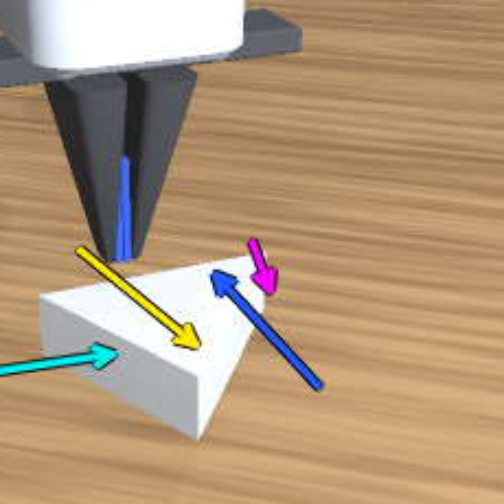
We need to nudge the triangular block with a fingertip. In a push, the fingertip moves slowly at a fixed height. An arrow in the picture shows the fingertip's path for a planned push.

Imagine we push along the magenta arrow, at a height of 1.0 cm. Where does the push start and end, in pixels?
From (252, 242) to (269, 289)

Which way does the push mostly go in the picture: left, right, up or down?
down

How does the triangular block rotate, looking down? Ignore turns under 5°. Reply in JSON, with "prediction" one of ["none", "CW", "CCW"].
{"prediction": "CW"}
